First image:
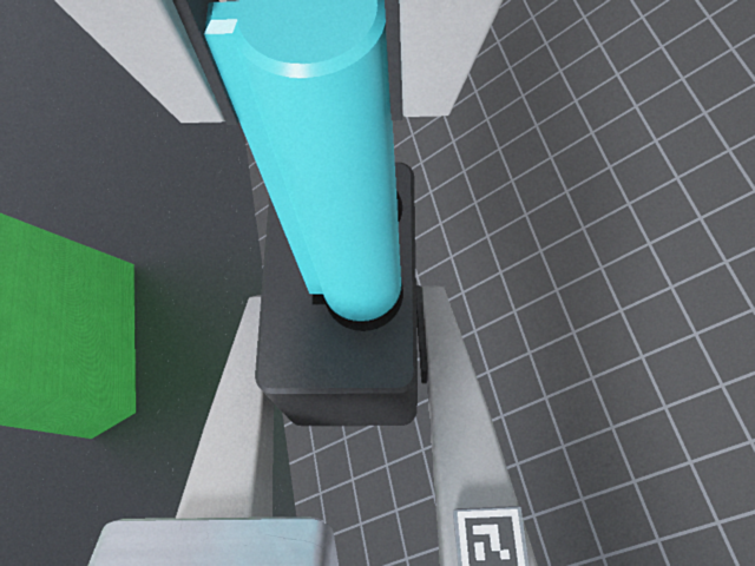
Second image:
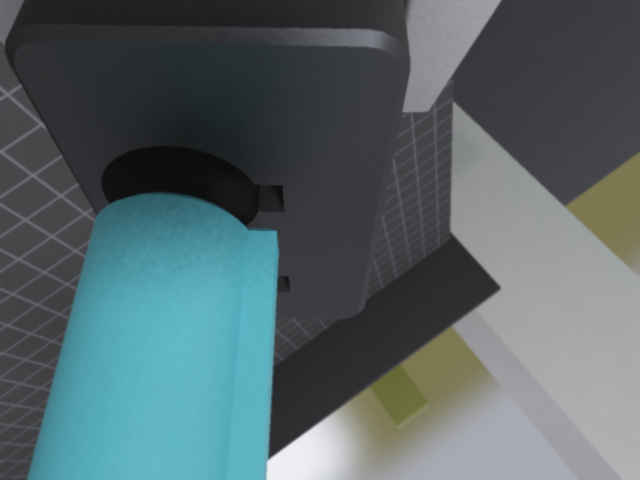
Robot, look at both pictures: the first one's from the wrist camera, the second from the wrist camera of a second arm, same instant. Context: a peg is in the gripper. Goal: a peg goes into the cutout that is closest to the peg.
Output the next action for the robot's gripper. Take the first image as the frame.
It's lined up and straight, so push it straight in.
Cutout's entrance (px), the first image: [363, 293]
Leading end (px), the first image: [362, 285]
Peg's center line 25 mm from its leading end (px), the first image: [354, 246]
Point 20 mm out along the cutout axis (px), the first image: [358, 264]
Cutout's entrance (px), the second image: [182, 197]
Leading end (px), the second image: [176, 233]
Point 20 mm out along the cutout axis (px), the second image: [161, 325]
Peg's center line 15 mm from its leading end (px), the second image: [159, 334]
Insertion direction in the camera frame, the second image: [0.01, -0.85, 0.53]
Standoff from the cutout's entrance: 6 mm
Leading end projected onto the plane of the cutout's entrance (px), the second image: [182, 197]
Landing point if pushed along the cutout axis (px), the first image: [363, 293]
